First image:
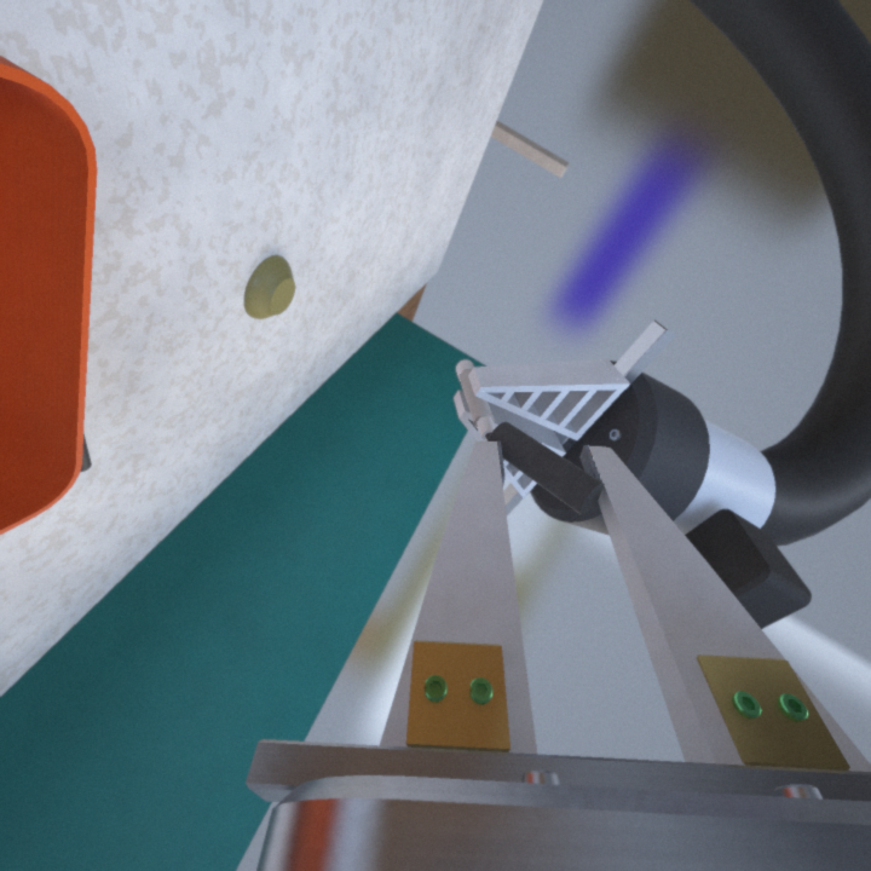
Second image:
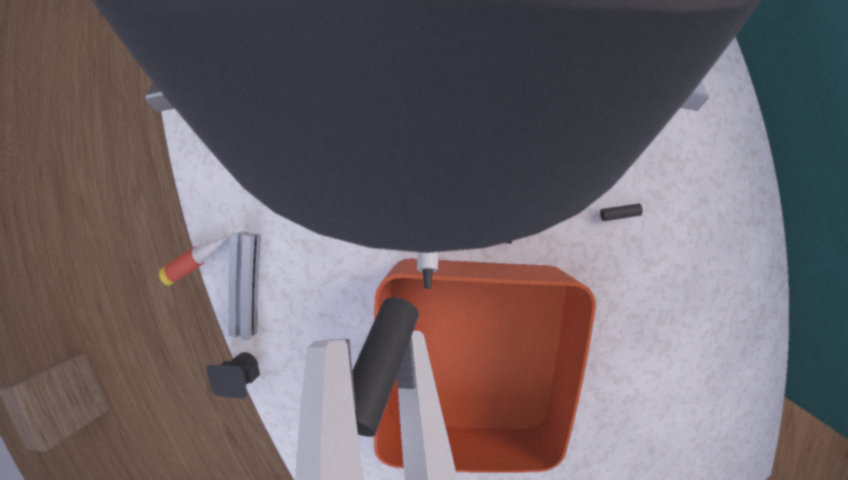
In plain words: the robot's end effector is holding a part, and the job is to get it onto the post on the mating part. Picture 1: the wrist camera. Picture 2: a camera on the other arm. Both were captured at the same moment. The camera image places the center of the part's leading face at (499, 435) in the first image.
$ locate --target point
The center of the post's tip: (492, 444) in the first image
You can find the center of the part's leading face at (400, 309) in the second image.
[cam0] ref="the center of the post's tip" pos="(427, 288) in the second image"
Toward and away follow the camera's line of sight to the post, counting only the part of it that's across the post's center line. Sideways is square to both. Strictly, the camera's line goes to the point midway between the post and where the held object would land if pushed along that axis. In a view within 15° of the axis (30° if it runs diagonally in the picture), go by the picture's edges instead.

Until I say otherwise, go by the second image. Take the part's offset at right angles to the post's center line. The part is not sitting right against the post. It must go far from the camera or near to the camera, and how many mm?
Near to the camera, by 4 mm.
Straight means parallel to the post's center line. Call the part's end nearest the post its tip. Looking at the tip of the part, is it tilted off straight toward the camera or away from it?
Away
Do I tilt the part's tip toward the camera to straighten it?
Yes.
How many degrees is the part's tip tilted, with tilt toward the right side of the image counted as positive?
16°
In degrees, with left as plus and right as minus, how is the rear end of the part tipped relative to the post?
+16°
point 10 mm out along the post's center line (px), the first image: (499, 464)
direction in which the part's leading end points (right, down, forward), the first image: [-0.63, -0.49, 0.60]
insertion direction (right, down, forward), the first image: [-0.13, -0.64, 0.76]
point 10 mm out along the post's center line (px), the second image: (427, 324)
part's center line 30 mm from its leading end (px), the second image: (362, 404)
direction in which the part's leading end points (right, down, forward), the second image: [0.27, -0.64, 0.72]
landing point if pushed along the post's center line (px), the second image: (400, 291)
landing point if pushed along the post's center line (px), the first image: (495, 426)
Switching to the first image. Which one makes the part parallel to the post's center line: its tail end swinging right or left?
left
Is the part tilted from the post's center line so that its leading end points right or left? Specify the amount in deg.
left, 30°
